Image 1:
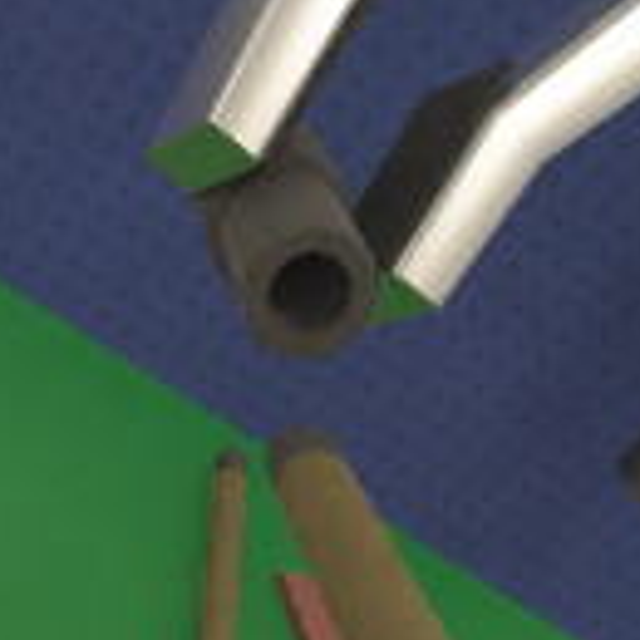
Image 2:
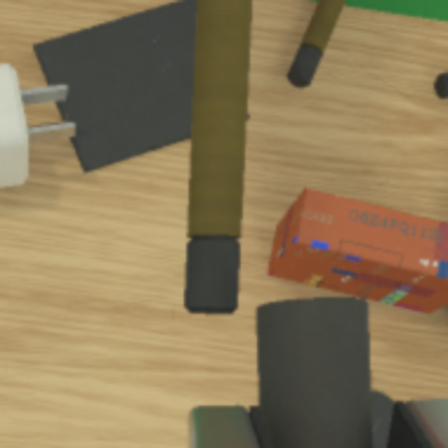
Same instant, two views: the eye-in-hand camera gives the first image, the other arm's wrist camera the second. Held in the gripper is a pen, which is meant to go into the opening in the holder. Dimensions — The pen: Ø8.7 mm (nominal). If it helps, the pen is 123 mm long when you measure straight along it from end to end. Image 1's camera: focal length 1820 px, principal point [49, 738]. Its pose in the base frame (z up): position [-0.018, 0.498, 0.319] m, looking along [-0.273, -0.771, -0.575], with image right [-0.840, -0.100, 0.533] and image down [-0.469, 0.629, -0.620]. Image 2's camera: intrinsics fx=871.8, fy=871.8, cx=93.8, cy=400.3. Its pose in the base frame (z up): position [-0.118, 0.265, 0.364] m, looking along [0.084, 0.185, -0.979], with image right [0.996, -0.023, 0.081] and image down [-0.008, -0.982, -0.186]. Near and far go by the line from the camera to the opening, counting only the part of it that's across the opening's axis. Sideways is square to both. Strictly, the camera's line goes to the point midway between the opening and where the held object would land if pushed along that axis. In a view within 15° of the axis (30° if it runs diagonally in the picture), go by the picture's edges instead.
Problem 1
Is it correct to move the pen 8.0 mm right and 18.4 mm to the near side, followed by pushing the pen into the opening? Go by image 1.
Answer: Not yet. Swing the pen's back end 3° left and 6° to the far side, pivoting on its leading end. Then make that move, and guide it straight in.

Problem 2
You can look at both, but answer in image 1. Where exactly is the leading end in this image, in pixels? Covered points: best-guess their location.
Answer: [300, 458]

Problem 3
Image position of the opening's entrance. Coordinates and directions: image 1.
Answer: [310, 293]

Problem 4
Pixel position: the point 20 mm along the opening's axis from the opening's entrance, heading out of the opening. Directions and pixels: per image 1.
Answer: [336, 352]

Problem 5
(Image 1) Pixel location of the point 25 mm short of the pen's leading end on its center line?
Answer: [333, 523]

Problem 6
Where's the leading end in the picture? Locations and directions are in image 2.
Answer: [210, 313]

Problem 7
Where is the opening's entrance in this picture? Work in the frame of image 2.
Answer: [311, 303]

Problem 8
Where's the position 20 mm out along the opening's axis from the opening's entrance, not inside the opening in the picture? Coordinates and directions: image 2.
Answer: [306, 164]

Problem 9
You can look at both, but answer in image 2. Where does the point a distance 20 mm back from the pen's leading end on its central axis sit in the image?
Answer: [216, 188]

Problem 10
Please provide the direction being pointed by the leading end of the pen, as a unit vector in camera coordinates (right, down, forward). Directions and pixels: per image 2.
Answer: [-0.03, 1.00, 0.08]

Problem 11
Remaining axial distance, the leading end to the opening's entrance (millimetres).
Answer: 0.5 mm

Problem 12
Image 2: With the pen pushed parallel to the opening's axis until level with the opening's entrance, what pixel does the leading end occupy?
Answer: [210, 317]

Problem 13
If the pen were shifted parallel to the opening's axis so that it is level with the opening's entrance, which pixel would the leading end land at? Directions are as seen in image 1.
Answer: [299, 456]

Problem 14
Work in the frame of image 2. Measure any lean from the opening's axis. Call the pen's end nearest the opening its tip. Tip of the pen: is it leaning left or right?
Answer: Left.
